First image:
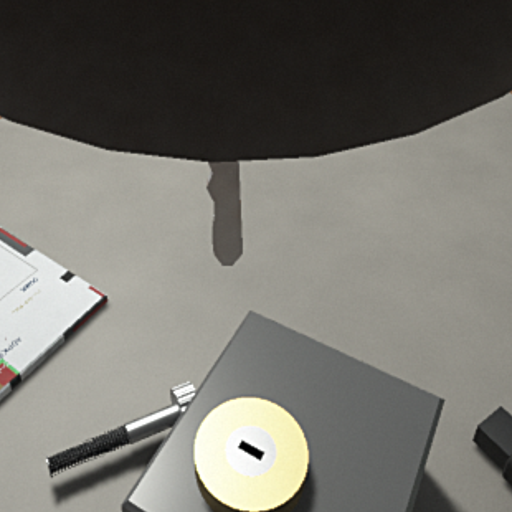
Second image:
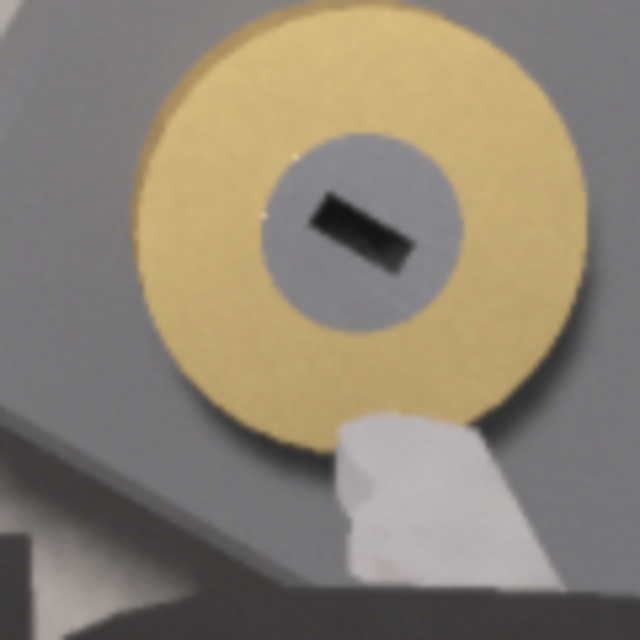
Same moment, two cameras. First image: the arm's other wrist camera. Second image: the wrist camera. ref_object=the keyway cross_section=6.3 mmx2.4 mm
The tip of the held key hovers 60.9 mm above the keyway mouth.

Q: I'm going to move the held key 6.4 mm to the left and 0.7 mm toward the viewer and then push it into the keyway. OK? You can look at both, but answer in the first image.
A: Not yet. That move goes the wrong way. Swing the held key's rear end 3° to the right, pivoting on its leading end. Roll it 29° clockwise, as seen from its rear end. Move the held key 6.4 mm to the right and 0.7 mm toward the viewer. Then push it straight in.
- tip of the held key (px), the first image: x=227, y=261
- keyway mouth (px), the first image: x=251, y=450
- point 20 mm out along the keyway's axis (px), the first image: x=253, y=398
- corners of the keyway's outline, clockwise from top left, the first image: x=241, y=439, x=265, y=452, x=260, y=461, x=237, y=447
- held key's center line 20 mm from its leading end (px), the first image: x=222, y=177
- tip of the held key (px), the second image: x=392, y=440
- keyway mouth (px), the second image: x=361, y=233
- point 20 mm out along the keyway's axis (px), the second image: x=408, y=292
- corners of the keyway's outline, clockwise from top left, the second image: x=327, y=190, x=417, y=242, x=395, y=276, x=306, y=224
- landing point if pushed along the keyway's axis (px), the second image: x=256, y=214
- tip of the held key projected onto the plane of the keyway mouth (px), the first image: x=224, y=445
